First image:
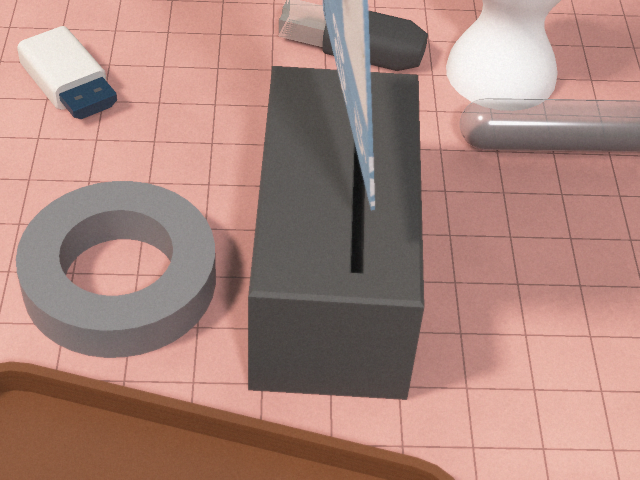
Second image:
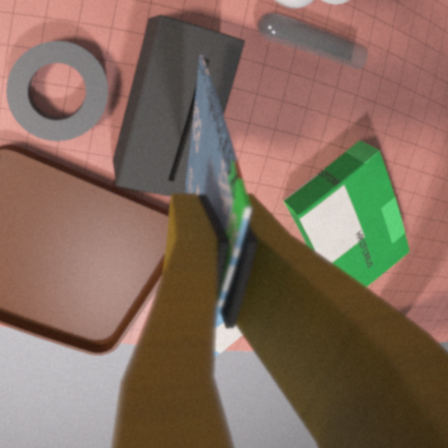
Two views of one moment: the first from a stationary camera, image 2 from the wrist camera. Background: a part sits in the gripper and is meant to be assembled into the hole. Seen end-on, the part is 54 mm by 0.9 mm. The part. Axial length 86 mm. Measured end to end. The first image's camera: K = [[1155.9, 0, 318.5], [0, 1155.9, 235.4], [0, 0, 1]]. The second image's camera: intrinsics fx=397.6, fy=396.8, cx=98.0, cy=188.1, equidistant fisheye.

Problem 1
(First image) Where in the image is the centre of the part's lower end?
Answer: (348, 106)
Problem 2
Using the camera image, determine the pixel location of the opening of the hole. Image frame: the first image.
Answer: (359, 181)
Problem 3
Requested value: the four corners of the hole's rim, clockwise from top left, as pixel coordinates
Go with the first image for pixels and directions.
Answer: (355, 101), (366, 102), (363, 272), (350, 271)
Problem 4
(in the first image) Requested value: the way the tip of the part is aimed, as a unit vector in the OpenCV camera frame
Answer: [0.06, 0.45, 0.89]
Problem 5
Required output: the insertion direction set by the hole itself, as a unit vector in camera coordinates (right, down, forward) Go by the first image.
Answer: [-0.05, 0.66, 0.75]
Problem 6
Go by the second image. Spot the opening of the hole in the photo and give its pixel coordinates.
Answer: (189, 121)
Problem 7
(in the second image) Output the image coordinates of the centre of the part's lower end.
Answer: (193, 122)
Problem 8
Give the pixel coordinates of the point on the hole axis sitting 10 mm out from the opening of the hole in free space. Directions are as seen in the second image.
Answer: (194, 126)
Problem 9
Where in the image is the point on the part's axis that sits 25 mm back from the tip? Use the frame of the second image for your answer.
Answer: (199, 156)
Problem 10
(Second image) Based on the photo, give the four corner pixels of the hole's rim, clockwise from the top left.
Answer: (203, 57), (209, 59), (174, 181), (168, 180)
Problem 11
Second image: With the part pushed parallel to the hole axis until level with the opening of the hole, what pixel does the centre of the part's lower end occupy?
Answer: (182, 112)
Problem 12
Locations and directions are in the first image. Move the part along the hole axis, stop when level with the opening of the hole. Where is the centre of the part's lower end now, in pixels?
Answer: (342, 170)
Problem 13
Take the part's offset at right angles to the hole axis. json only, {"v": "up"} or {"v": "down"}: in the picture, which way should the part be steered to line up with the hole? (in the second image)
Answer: {"v": "down"}
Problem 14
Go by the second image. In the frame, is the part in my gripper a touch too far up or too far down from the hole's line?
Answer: up
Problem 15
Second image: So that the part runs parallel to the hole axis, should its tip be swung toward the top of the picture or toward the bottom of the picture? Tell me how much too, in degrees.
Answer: 14 deg down
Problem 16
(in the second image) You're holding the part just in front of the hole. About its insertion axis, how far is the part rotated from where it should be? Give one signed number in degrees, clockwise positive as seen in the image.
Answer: -13°
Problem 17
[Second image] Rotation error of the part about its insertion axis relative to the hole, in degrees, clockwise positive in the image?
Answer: -13
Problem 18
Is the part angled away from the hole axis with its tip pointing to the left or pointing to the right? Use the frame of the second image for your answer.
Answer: Right
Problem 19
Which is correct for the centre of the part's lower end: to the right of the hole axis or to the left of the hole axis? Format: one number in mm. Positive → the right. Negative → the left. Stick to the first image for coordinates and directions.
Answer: -4
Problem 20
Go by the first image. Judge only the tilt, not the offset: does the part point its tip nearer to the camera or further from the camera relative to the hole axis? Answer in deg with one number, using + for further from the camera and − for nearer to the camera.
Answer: 15
